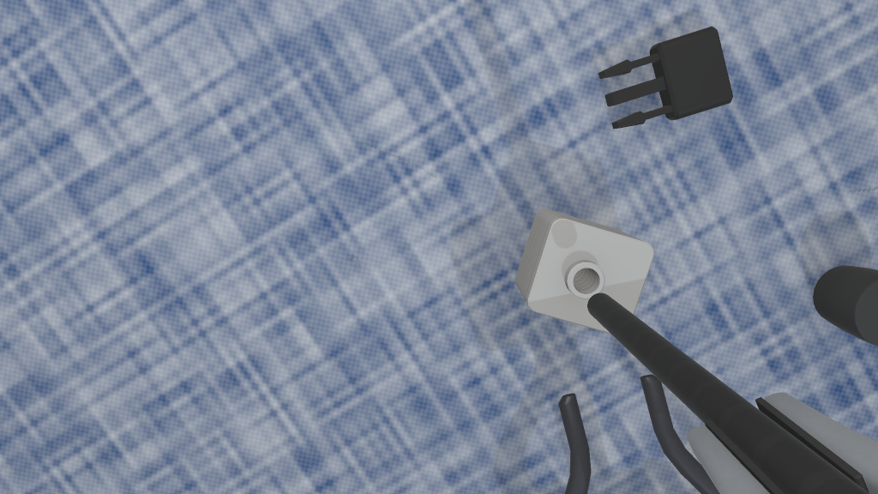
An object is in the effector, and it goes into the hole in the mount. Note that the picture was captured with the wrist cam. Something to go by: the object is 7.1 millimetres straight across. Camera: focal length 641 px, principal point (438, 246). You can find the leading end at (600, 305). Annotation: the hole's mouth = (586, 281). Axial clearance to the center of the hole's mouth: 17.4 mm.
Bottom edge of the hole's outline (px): (586, 294)
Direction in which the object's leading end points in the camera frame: [-0.02, -0.14, 0.99]
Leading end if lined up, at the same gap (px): (600, 293)
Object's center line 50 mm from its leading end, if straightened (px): (662, 366)
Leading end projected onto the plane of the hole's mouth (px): (585, 291)
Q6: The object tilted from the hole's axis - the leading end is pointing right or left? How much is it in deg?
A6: Left, 1°
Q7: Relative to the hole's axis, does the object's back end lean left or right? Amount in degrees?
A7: Right, 1°
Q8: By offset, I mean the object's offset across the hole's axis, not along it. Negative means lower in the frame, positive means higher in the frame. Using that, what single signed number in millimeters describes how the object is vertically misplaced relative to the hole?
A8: -3.3 mm
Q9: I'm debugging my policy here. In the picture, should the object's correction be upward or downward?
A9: Upward
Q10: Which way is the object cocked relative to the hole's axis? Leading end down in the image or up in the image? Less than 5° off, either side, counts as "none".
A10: none
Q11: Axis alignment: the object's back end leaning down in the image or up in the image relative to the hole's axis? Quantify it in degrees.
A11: Up, 1°
